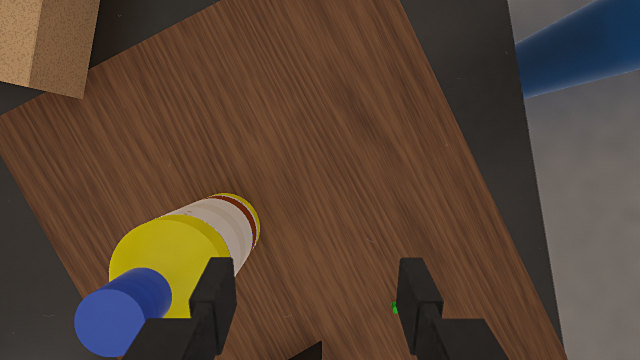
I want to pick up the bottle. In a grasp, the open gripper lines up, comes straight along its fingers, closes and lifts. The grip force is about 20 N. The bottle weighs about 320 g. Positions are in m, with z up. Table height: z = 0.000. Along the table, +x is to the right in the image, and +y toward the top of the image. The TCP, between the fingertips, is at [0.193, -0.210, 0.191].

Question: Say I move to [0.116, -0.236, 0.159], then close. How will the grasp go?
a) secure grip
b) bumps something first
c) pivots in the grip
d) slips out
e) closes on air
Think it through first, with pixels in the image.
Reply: Open fingertips: [85, 313] and [216, 313]
Their height above the table: 0.159 m
Way in: clear.
The fingers overlap it by 0.026 m from their tips.
Width at the pads: 0.027 m
Once gripped, the pads press on it head-on.
Weight: about 320 g
Center of mass: [197, 250]
The pads can hold that.
Answer: a
